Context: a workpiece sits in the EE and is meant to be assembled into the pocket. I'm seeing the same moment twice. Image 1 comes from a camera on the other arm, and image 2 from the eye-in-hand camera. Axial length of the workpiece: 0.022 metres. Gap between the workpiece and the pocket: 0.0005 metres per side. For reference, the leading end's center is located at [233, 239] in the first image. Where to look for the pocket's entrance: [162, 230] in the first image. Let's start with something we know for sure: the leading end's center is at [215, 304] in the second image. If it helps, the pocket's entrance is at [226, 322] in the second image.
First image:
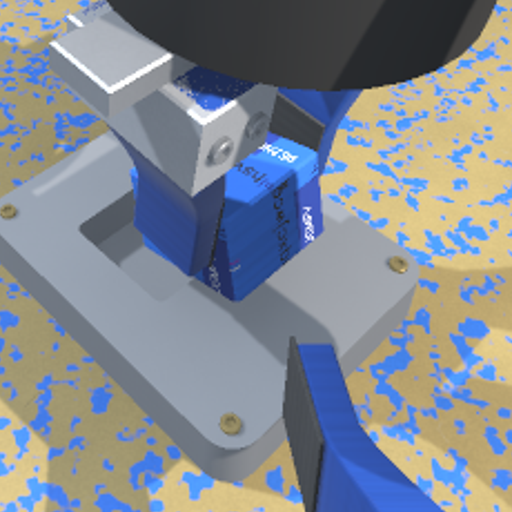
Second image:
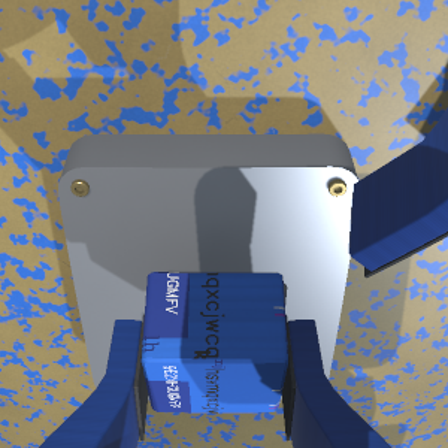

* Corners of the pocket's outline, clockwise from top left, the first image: [75, 228], [163, 168], [250, 233], [160, 304]
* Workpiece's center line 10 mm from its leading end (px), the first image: [227, 204]
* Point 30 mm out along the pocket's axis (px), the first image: [163, 142]
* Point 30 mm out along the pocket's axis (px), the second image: [227, 415]
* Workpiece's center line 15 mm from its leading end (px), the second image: [215, 362]
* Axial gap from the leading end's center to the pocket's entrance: 12 mm
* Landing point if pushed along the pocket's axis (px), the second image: [215, 269]
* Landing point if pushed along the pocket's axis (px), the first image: [230, 273]
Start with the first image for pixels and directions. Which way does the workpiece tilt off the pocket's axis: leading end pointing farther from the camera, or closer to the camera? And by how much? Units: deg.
9° closer
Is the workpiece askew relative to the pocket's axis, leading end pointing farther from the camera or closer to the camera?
Closer
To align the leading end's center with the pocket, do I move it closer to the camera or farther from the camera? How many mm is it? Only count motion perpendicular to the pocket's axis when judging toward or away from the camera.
11 mm farther
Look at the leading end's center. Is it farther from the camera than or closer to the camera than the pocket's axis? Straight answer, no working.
Closer
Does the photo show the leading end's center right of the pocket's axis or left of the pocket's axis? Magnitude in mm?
17 mm right
